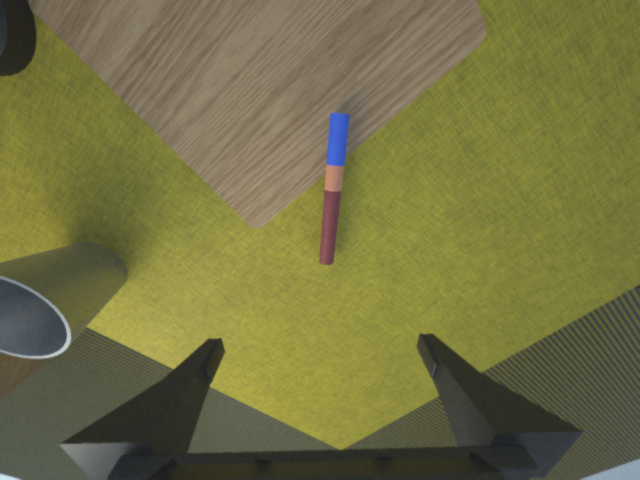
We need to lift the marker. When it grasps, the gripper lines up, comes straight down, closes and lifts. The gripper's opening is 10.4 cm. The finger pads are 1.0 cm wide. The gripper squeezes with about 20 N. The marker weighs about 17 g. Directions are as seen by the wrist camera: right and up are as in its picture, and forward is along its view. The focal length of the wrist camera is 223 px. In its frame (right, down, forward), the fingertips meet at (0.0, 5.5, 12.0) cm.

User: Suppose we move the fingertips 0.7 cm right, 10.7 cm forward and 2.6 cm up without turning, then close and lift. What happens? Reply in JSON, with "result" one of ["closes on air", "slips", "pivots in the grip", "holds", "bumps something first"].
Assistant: {"result": "closes on air"}
